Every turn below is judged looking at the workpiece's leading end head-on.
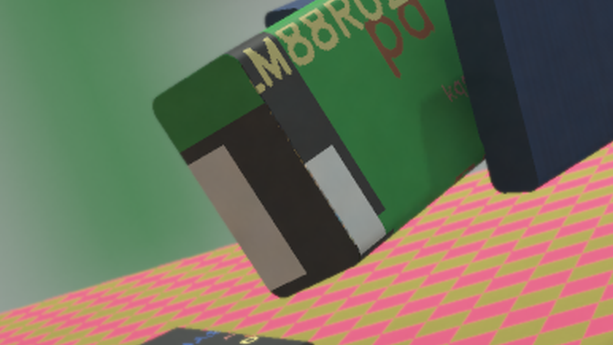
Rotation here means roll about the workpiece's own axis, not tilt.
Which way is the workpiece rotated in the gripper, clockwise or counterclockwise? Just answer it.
Counterclockwise

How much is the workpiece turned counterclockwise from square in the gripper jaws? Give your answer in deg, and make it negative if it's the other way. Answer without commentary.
+18

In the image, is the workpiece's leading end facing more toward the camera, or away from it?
Toward
